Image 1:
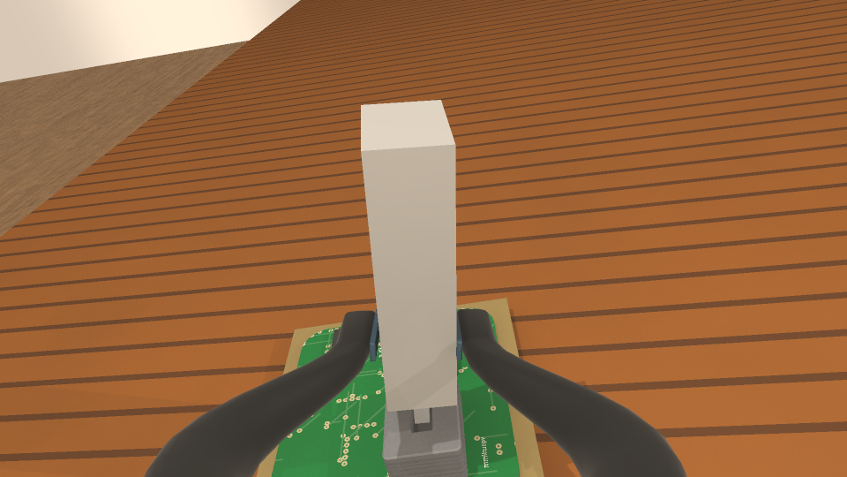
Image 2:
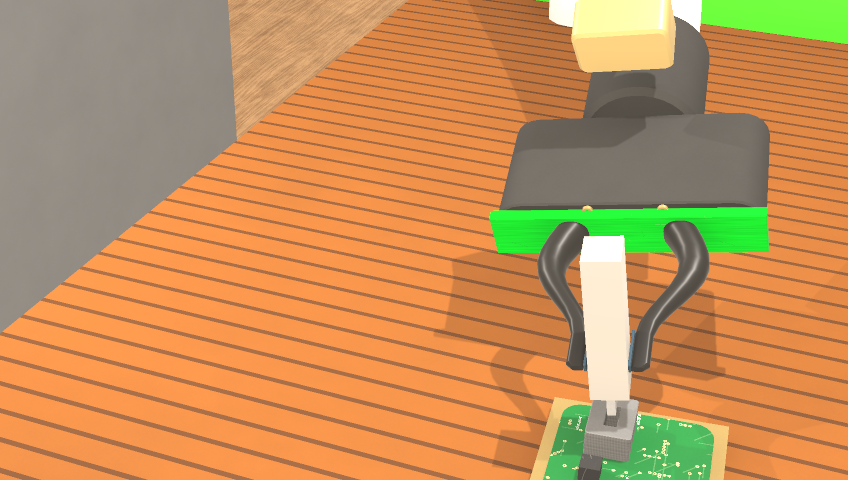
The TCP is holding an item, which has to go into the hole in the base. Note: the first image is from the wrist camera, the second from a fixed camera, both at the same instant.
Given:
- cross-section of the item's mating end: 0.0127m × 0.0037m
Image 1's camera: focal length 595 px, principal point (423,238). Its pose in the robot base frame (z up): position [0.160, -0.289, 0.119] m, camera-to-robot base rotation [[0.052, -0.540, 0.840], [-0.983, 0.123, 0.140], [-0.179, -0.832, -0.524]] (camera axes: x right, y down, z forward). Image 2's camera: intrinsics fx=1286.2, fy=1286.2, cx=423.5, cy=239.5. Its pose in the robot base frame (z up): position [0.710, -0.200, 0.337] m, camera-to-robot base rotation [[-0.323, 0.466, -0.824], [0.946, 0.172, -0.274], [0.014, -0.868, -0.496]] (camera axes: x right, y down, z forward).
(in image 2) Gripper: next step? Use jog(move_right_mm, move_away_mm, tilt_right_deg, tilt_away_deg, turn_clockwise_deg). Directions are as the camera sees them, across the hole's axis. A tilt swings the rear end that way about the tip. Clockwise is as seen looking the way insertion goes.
jog(0.3, -1.6, 8, -2, 4)
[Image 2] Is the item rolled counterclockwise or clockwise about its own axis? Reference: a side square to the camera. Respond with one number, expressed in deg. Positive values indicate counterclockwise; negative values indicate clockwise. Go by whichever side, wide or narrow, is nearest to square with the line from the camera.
-6
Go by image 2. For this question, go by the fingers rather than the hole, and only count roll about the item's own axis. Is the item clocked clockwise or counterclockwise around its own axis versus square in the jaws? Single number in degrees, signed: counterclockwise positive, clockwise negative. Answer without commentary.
+4
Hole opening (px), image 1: (420,408)
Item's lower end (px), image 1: (420,404)
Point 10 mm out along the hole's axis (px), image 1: (413,381)
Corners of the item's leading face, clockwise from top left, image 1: (411,387), (425,386), (429,422), (415,423)
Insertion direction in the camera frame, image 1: [0.18, 0.83, 0.52]
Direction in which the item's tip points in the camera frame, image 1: [0.04, 0.84, 0.55]
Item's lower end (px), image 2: (612,407)
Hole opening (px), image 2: (612,415)
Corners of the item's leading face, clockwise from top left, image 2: (609,399), (617,399), (615,415), (607,415)
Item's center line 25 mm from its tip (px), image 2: (609,357)
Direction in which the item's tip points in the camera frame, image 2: [0.12, 0.89, 0.44]
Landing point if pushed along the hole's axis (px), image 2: (611,413)
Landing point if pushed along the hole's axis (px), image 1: (422,413)
